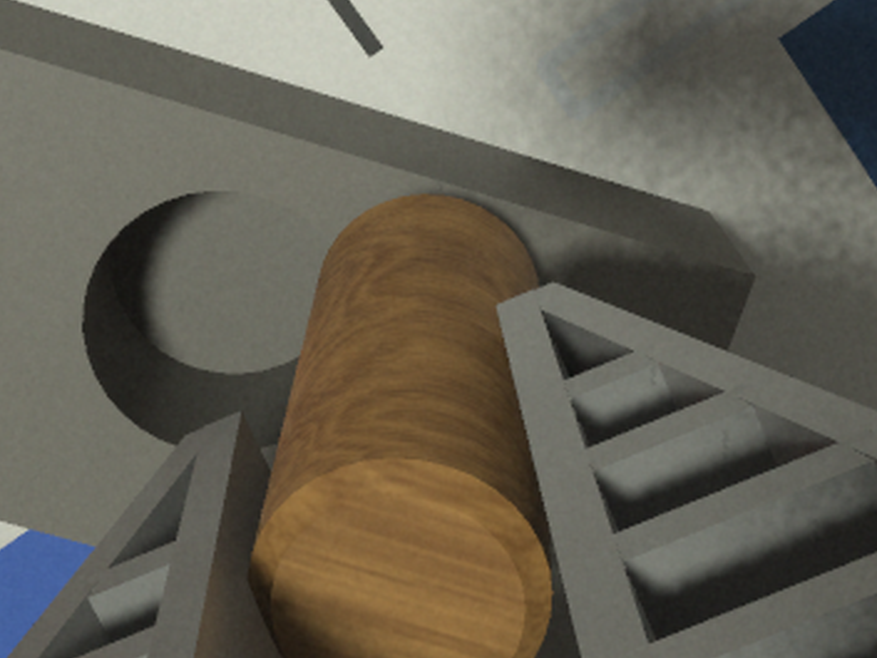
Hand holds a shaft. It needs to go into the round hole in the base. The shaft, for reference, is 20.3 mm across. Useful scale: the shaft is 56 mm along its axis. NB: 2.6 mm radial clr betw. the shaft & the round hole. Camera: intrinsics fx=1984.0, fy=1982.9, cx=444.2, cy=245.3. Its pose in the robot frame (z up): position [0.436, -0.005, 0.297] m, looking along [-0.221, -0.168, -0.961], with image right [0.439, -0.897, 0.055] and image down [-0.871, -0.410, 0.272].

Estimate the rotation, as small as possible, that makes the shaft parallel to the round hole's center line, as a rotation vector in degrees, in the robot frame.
[2, 6, 0]
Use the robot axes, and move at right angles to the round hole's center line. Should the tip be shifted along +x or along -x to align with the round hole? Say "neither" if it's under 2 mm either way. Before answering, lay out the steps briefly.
Move right ≈ -19.0 mm, along [0.42, -0.91, 0.00]
Move farther from the camera ≈ 3.7 mm, along [-0.91, -0.42, 0.00]
x: -19.0 × 0.42 + 3.7 × -0.91 = -11.3 mm
Final answer: -x
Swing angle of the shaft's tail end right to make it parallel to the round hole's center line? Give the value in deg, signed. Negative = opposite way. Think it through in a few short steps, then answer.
Tip at (428, 292)
50 mm back along its center line: (402, 564)
If it were straight, that would be at (464, 508)
The difference has a component of 60.2 px left
At about 14.65 px/mm, that's 60.2 / 14.65 = 4.1 mm
Its tail end leans asin(4.1 / 50) = 5° that way, so its tip points right
Final answer: 5
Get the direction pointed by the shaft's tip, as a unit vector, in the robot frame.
[0.11, -0.04, -0.99]
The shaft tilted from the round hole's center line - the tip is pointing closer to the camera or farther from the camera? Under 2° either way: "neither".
closer
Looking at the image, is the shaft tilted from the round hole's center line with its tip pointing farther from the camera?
no
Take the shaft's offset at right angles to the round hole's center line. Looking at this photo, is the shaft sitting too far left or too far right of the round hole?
It's sitting too far right.
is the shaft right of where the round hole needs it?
yes
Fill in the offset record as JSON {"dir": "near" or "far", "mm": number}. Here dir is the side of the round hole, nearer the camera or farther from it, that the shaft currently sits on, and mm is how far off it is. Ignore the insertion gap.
{"dir": "near", "mm": 3.7}
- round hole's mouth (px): (221, 324)
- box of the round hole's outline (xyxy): [83, 191, 359, 453]
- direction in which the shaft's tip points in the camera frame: [0.03, -0.35, 0.94]
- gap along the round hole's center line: 1.1 mm
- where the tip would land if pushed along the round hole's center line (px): (428, 288)
